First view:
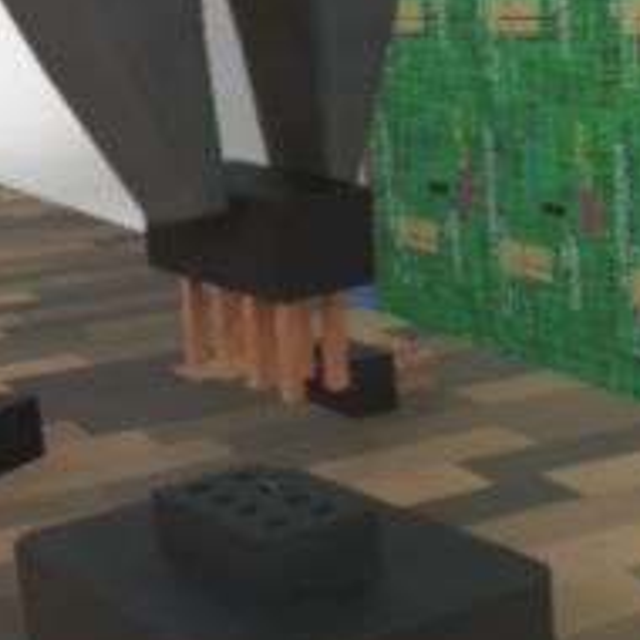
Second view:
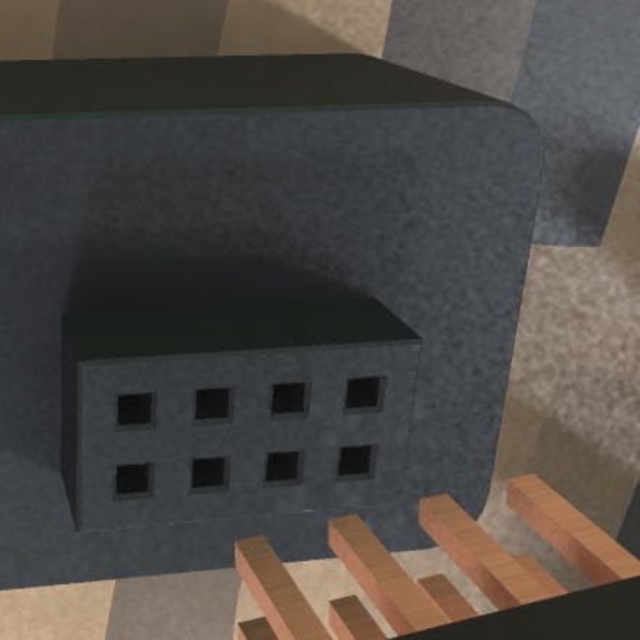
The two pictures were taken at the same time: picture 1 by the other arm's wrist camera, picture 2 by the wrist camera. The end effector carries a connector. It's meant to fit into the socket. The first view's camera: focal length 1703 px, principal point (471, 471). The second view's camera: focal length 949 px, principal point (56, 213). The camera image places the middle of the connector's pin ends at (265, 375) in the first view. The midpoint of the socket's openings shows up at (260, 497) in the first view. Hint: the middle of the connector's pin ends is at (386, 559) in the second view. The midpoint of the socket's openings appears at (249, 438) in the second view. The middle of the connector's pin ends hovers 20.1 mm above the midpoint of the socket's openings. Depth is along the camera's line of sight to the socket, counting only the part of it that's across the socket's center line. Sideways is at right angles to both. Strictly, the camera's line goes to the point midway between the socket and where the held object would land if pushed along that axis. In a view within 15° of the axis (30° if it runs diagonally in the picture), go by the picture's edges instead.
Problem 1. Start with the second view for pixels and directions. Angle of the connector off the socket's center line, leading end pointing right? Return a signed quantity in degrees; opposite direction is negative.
-3
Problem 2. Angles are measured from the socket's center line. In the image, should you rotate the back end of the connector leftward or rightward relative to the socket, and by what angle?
Leftward, 3°
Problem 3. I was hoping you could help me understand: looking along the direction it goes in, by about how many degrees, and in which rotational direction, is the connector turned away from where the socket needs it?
5° counterclockwise
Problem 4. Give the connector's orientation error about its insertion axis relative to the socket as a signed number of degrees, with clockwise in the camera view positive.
-5°
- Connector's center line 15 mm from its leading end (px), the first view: (259, 277)
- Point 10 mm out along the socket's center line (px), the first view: (253, 435)
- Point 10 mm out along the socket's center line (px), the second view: (285, 496)
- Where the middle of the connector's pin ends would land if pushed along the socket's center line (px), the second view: (294, 431)
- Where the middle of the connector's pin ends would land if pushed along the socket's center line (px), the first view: (278, 503)
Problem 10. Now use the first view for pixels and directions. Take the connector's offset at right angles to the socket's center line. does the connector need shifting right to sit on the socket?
no
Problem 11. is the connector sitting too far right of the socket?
yes
